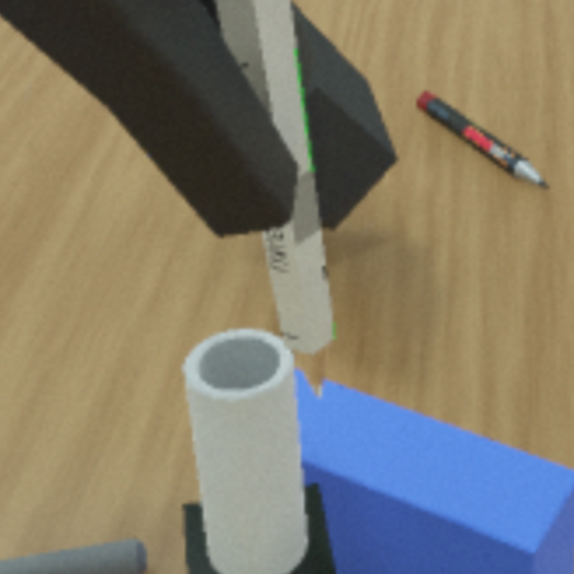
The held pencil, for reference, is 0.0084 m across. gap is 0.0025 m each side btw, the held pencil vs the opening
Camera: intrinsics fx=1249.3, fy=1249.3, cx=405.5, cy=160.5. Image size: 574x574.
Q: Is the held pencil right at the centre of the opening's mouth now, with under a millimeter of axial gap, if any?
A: Yes

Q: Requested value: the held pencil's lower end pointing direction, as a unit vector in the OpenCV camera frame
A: [0.03, 0.63, 0.78]

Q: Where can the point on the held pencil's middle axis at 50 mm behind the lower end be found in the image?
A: (285, 197)

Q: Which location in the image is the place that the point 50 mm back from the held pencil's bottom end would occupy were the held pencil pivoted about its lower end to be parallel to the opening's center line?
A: (300, 106)

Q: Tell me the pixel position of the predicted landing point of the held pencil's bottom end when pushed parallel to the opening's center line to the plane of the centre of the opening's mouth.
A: (318, 399)

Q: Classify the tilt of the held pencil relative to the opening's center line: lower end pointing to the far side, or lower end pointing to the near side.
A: Far side

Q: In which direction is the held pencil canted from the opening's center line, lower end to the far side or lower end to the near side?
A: Far side

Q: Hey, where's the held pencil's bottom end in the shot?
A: (318, 395)

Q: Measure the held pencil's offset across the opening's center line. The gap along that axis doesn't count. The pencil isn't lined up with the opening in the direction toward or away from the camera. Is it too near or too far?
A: Too near

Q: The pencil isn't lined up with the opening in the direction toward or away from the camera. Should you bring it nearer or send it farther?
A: Farther

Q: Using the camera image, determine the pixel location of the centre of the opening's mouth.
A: (238, 361)

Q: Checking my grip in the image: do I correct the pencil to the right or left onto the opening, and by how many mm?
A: Left, 12 mm

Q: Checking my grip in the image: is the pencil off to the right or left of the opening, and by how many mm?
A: Right, 12 mm

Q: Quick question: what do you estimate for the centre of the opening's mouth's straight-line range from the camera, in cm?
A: 20.4 cm

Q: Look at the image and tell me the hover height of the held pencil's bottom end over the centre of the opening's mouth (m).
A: 0.001 m

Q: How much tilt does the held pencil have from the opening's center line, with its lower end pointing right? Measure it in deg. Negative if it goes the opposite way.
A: 4

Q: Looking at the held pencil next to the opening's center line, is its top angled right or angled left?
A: Left
